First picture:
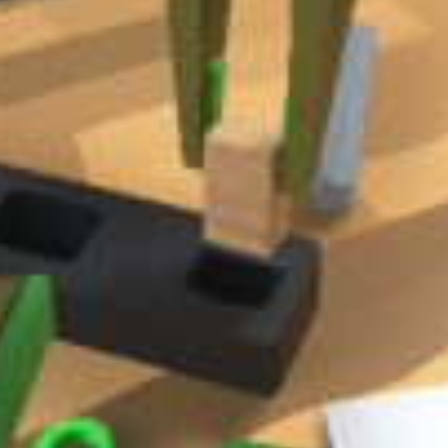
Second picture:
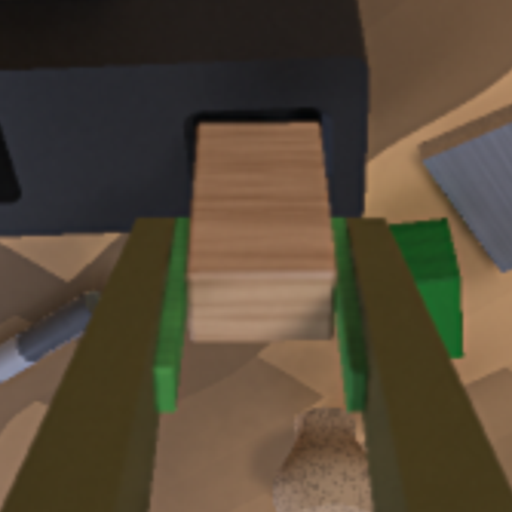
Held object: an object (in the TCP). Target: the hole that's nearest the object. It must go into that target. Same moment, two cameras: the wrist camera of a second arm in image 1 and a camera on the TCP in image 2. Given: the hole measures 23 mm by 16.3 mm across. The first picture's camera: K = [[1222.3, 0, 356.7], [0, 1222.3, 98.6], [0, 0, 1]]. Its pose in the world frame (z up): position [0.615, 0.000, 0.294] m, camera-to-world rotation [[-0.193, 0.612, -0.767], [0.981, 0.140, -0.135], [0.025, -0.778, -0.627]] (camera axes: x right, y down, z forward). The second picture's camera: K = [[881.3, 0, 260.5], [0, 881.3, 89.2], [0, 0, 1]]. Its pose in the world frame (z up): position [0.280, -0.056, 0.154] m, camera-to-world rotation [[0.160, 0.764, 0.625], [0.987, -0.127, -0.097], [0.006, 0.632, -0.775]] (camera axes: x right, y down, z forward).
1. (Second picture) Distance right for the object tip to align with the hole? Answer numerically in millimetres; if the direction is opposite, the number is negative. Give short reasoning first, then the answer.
Tip at (259, 153), hole at (259, 150)
Gap along the axis ≈ 8.5 mm
Pushed straight in, it lands at (258, 120)
Its miss has a component of 0.3 px left
Scale that way ≈ 5.62 px/mm
Offset = 0.3 / 5.62 = 0.1 mm
Answer: +0.1

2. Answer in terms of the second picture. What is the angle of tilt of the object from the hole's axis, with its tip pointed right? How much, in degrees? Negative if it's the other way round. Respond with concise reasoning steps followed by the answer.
Tip at (259, 153)
30 mm back along its center line: (261, 282)
If it were straight, that would be at (259, 299)
The difference has a component of 1.4 px right
At about 7.12 px/mm, that's 1.4 / 7.12 = 0.2 mm
Its back end leans asin(0.2 / 30) = 0° that way
Answer: 0

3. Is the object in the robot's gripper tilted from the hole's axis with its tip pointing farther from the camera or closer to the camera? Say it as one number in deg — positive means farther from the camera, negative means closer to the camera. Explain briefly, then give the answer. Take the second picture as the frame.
If it were straight, the object would be seen about 43° from end-on
It's seen about 37° from end-on
Its back end leans 43 - 37 = 6° closer to the camera, so its tip points farther from the camera
Answer: +6

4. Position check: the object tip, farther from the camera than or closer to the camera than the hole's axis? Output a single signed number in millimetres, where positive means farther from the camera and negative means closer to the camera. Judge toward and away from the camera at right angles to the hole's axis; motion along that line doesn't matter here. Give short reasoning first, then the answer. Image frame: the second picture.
The second picture: tip at (259, 153), hole at (259, 150)
The first picture: tip at (245, 236), hole at (235, 275)
Let g be the gap along the axis, d the offset away from the second picture's camera, and s the offset to the right in the second picture
s ≈ -0.1 mm
In the second picture it looks 0.6 mm out along the axis: 0.68 g + 0.73 d = 0.6
In the first picture it looks 10.6 mm out along the axis: 0.68 g - 0.65 d - 0.33 s = 10.6
Solving: g = 8.6 mm, d = -7.2 mm
Answer: -7.2

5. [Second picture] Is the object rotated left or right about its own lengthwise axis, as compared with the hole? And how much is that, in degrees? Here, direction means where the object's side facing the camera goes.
Right, 3°
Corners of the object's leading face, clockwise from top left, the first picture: (224, 216), (283, 233), (267, 258), (206, 240)
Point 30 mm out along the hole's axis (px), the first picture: (231, 197)
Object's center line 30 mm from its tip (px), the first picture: (247, 150)
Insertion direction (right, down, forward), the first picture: [-0.03, 0.78, 0.63]
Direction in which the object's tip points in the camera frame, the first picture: [-0.07, 0.84, 0.54]
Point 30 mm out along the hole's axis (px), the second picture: (260, 283)
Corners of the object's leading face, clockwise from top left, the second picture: (202, 125), (315, 124), (313, 180), (205, 181)
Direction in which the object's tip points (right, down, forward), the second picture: [-0.01, -0.54, 0.84]
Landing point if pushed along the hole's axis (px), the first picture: (246, 257)

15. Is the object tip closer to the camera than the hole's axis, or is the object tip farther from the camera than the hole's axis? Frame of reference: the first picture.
Farther

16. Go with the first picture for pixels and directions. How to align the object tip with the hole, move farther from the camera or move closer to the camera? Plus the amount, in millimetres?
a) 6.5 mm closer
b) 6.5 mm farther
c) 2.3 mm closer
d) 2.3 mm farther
a
